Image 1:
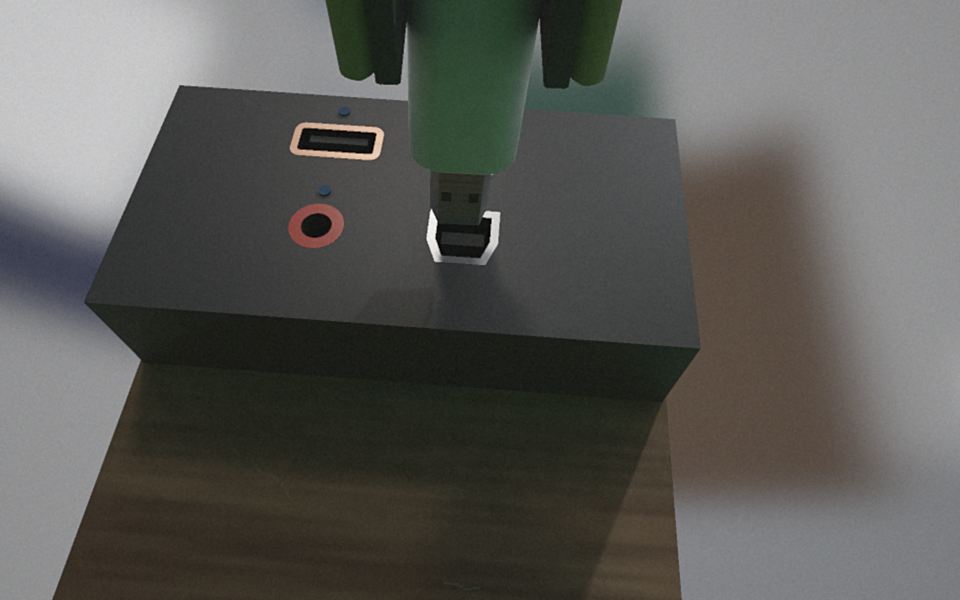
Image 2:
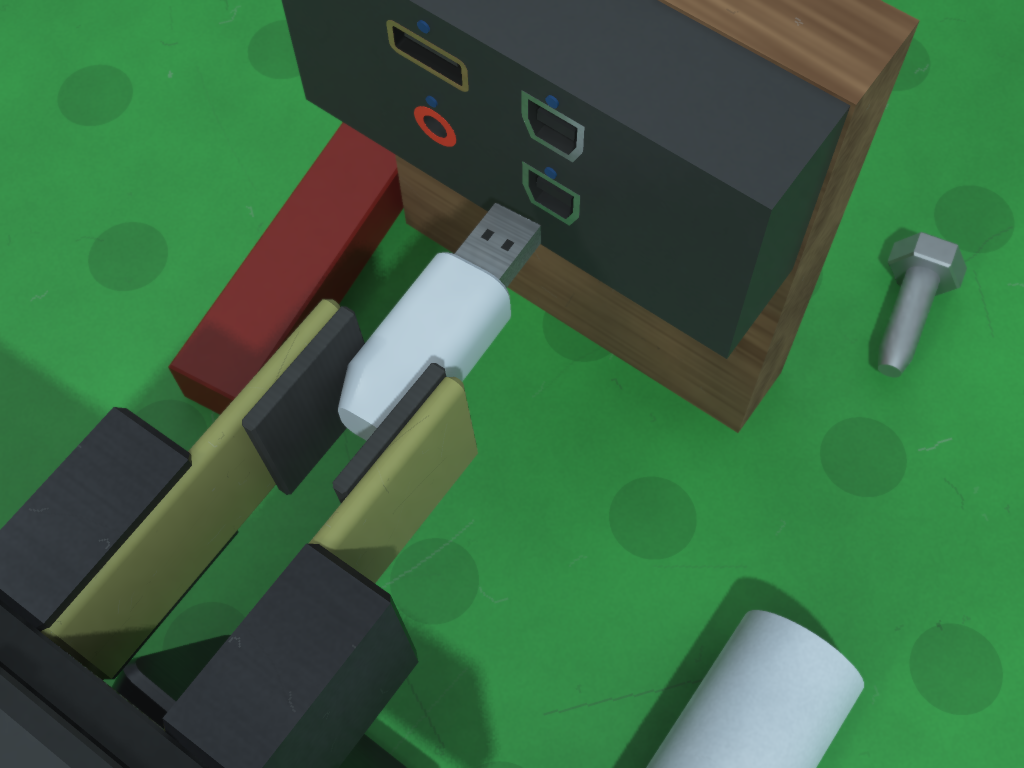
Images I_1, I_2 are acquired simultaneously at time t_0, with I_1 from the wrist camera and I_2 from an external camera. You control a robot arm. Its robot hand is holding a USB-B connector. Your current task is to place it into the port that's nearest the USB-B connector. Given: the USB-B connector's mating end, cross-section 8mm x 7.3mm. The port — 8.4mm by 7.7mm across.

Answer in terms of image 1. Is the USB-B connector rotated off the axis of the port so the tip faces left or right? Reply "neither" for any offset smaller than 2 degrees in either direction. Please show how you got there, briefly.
Tip at (458, 205)
30 mm back along its center line: (472, 10)
If it were straight, that would be at (456, 17)
The difference has a component of 16.0 px right
At about 9.87 px/mm, that's 16.0 / 9.87 = 1.6 mm
Its rear end leans asin(1.6 / 30) = 3° that way, so its tip points left
=> left

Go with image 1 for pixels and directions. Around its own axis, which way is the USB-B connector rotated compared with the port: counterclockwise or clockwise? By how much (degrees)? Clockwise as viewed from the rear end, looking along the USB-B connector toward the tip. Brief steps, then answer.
Across its tip, its midline runs from (429, 203) to (486, 206)
Matched to the port, that would run from (430, 202) to (486, 208)
So it's rolled about 4° counterclockwise
=> counterclockwise, 4 degrees

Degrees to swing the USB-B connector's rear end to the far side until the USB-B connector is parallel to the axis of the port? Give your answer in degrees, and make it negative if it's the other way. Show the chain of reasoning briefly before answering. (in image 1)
If it were straight, the USB-B connector would be seen about 39° from end-on
It's seen about 41° from end-on
Its rear end leans 41 - 39 = 2° to the far side, so its tip points to the near side
=> -2

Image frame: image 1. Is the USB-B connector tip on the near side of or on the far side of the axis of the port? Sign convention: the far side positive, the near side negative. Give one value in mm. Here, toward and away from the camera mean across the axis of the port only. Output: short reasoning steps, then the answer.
Image 1: tip at (458, 205), port at (462, 236)
Image 2: tip at (519, 227), port at (550, 196)
Let g be the gap along the axis, d the offset away from image 1's camera, and s the offset to the right in image 1
s ≈ -0.6 mm
In image 1 it looks 4.3 mm out along the axis: 0.59 g + 0.81 d = 4.3
In image 2 it looks 6.5 mm out along the axis: 0.89 g - 0.41 d - 0.19 s = 6.5
Solving: g = 7.2 mm, d = 0.1 mm
=> 0.1

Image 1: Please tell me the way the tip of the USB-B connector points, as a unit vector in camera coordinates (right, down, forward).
[-0.08, 0.54, 0.84]

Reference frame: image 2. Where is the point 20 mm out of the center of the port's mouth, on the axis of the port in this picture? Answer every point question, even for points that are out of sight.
(472, 290)

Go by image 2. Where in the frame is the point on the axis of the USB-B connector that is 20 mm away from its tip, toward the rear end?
(444, 323)

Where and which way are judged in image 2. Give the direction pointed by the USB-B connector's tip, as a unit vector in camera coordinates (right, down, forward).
[0.55, -0.74, 0.39]

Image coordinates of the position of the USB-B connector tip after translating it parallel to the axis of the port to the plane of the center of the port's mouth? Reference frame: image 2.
(547, 194)

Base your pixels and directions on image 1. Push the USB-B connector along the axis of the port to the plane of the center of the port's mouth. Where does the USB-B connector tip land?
(458, 235)

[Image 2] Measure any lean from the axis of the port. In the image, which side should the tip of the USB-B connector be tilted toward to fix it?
Right

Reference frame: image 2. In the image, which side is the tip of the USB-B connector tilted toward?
Left
